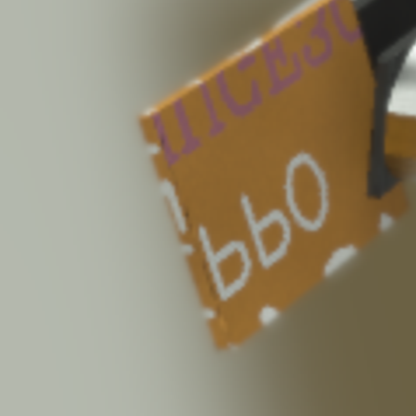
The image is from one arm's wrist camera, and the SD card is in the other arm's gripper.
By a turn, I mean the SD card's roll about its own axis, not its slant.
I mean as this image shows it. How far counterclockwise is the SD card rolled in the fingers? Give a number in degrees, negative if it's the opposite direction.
21

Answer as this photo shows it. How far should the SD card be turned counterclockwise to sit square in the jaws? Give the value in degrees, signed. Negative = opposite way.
-21
